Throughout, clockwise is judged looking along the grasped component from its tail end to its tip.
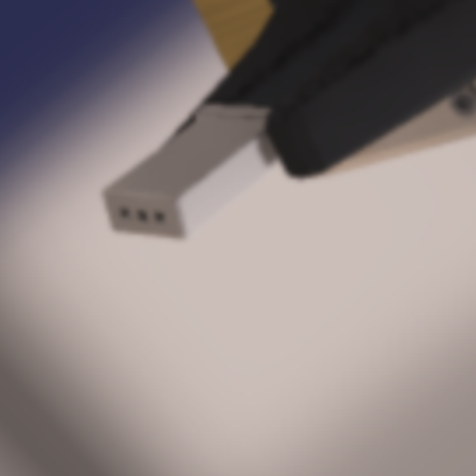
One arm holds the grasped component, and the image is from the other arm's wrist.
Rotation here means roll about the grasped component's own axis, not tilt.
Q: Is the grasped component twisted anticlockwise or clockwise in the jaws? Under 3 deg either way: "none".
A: anticlockwise

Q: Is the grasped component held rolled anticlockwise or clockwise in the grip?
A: anticlockwise
